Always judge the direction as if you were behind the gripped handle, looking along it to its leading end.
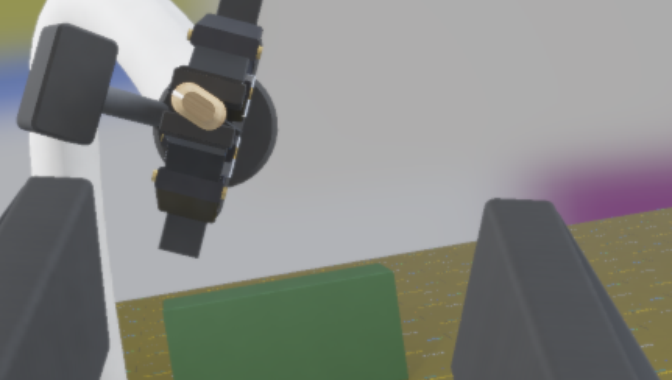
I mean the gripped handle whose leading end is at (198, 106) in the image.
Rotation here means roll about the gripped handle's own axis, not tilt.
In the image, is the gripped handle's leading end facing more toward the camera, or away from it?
Toward
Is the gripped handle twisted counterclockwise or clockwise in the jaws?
Counterclockwise
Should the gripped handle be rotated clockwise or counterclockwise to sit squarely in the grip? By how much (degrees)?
Clockwise, 19°
